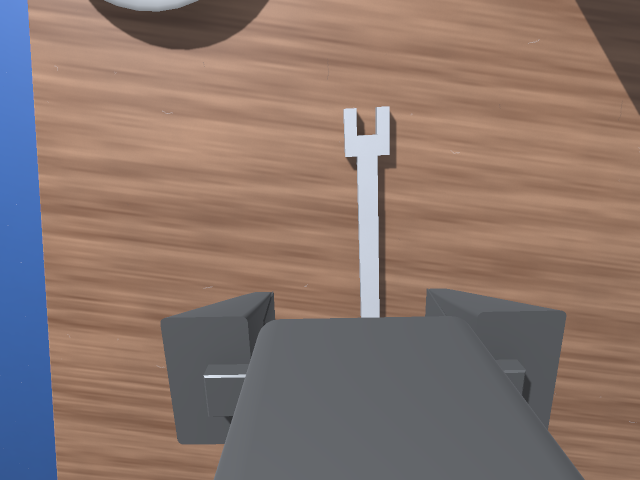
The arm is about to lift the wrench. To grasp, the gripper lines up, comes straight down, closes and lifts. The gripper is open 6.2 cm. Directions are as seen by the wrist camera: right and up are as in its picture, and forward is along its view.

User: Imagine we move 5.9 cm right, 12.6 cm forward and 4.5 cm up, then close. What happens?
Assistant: A finger hits the wrench on the way in.

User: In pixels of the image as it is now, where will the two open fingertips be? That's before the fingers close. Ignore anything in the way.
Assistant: (375, 216) and (460, 214)

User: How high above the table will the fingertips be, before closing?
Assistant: 0.5 cm
